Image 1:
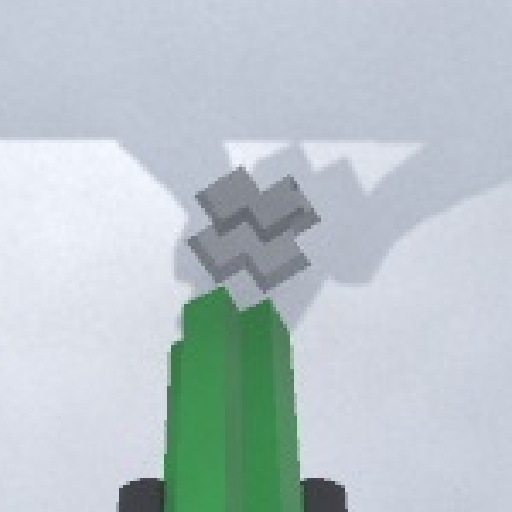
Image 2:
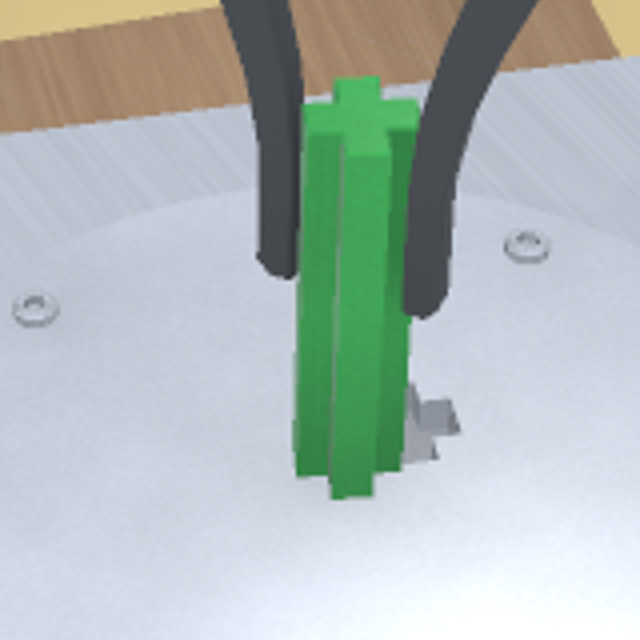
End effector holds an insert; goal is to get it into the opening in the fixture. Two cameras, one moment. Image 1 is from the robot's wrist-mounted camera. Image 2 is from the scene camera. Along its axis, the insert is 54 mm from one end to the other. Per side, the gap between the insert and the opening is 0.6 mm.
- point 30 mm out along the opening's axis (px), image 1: [250, 351]
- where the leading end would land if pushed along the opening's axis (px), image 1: [230, 326]
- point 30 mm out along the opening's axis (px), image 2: [409, 233]
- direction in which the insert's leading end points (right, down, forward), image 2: [0.02, 0.70, 0.71]
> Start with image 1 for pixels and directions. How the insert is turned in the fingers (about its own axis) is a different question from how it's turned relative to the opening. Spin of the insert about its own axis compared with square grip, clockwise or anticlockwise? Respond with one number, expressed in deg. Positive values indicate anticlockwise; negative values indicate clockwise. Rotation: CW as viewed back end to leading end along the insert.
28
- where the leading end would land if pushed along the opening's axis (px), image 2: [346, 479]
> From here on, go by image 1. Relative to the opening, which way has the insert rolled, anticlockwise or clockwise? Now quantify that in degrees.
6° clockwise
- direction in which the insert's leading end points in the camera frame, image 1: [-0.01, -0.56, 0.83]
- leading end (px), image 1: [230, 338]
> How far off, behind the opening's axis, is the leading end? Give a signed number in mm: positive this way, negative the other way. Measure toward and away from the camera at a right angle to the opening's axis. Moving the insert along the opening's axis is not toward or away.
11.3
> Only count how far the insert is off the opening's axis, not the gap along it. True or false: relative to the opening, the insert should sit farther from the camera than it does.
False
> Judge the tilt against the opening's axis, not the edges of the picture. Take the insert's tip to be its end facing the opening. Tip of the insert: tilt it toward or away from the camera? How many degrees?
Away, 2°
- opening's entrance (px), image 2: [400, 423]
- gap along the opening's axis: 3.1 mm
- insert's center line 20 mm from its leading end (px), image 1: [231, 431]
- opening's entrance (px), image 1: [253, 230]
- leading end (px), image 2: [346, 460]
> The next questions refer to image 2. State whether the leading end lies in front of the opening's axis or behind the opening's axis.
in front
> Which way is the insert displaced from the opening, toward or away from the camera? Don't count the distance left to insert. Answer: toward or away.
toward
